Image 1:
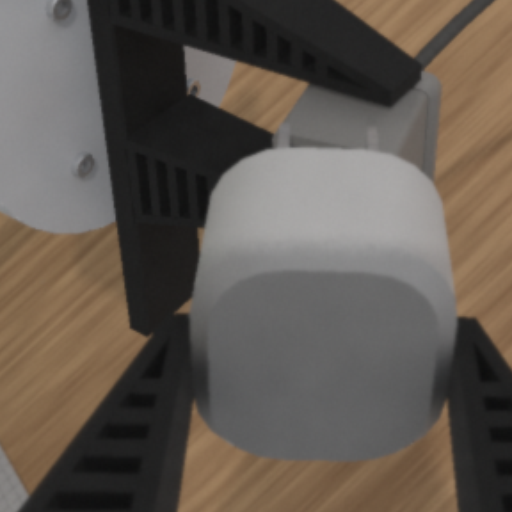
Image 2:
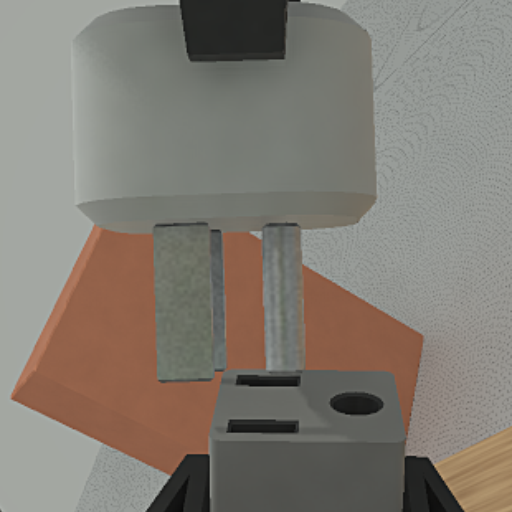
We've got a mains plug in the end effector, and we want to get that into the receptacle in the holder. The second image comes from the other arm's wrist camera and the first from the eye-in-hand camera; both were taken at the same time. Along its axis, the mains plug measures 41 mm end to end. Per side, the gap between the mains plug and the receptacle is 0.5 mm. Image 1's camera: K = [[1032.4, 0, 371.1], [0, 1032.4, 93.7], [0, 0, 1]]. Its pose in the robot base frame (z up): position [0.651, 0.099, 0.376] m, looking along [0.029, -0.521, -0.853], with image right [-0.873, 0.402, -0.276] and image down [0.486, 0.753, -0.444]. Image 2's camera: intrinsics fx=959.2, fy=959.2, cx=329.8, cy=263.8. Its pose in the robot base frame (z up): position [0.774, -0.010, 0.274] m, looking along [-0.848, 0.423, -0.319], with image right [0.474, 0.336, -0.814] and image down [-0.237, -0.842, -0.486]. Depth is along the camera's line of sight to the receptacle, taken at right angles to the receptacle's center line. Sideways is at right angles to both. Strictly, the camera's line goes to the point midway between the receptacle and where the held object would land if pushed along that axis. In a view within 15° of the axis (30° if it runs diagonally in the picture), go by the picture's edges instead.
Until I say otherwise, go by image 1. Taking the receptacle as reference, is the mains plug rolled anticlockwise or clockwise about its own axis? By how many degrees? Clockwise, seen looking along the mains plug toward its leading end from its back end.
1 deg clockwise
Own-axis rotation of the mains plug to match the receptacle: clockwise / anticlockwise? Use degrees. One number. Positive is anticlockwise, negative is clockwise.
1
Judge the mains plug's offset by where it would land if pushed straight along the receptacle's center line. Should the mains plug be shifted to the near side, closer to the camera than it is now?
No
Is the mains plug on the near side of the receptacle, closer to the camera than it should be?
Yes
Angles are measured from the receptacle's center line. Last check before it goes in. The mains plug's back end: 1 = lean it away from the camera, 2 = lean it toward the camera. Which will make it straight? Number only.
1
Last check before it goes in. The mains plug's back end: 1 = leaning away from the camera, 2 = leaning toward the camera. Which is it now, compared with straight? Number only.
2
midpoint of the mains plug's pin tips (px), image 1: [326, 170]
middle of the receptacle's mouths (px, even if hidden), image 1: [332, 201]
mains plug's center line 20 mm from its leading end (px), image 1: [324, 255]
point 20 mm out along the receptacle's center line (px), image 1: [285, 284]
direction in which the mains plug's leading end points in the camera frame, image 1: [-0.03, -0.50, 0.86]
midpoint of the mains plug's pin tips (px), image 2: [237, 375]
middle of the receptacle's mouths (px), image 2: [308, 402]
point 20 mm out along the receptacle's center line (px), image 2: [310, 244]
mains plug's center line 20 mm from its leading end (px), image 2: [231, 209]
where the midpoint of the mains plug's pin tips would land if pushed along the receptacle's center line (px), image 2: [237, 401]
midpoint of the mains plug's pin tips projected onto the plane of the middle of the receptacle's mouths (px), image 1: [333, 157]
